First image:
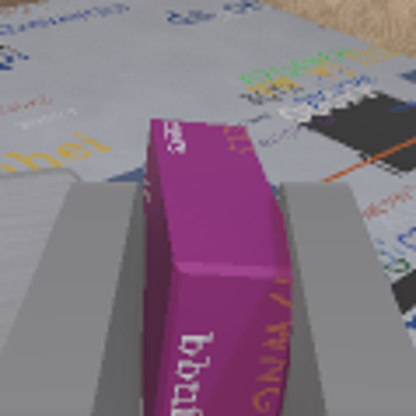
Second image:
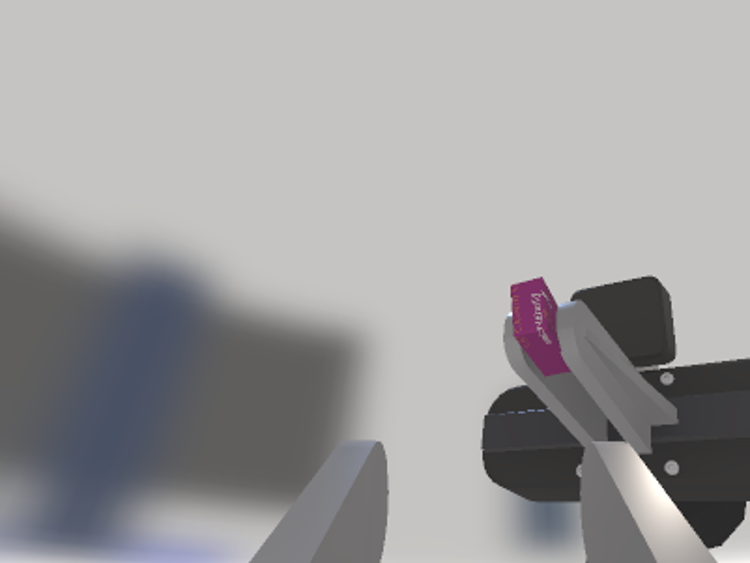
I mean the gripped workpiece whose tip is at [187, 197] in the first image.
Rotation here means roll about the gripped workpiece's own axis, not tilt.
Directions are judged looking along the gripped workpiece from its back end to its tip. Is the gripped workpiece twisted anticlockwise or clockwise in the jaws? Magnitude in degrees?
Clockwise, 7 deg
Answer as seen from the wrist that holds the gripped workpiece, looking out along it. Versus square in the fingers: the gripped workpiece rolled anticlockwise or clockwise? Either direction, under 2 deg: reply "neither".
Clockwise
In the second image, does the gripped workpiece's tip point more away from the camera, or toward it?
Toward
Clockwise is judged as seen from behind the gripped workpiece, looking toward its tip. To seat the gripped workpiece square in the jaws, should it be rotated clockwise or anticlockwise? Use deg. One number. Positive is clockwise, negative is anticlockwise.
-7
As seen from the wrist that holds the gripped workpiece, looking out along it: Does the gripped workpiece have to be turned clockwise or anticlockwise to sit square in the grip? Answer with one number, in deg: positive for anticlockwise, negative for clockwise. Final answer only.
7
